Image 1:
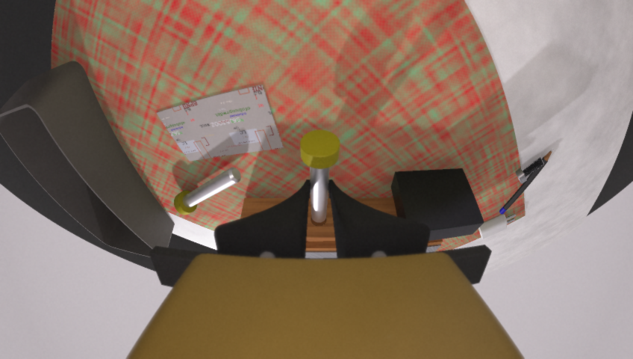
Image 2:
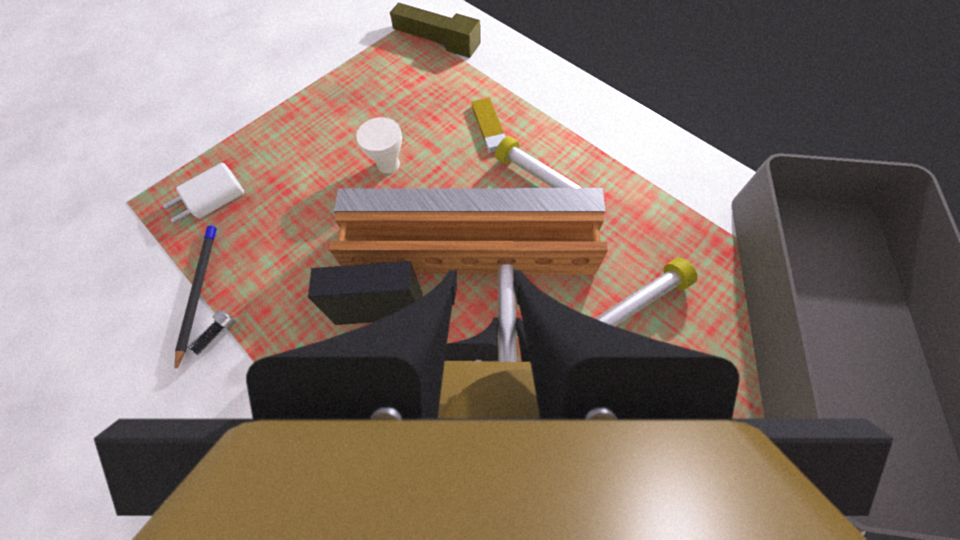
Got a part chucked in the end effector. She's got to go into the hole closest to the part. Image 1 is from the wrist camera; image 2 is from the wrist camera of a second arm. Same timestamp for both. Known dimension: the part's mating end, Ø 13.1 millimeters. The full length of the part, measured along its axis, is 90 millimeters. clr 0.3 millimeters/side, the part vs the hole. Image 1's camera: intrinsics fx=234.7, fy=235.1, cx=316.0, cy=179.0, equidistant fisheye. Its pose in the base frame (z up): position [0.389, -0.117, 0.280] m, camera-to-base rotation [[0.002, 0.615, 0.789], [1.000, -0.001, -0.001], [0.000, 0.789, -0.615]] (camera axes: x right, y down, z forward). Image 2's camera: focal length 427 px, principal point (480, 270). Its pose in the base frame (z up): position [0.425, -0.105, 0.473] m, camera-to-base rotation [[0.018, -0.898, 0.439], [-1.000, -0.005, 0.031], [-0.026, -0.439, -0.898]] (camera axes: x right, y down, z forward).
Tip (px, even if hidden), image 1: (318, 217)
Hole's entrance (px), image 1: (318, 218)
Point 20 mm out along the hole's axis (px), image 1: (319, 207)
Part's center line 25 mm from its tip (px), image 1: (319, 202)
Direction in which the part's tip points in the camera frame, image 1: [0.00, 0.61, 0.79]
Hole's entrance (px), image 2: (506, 261)
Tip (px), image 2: (506, 265)
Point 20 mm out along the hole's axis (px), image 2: (506, 285)
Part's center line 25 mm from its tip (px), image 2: (506, 295)
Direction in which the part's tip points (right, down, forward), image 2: [0.02, -0.90, 0.44]
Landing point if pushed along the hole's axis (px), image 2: (506, 261)
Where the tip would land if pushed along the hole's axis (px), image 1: (318, 219)

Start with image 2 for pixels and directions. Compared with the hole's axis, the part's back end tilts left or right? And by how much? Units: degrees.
0 degrees
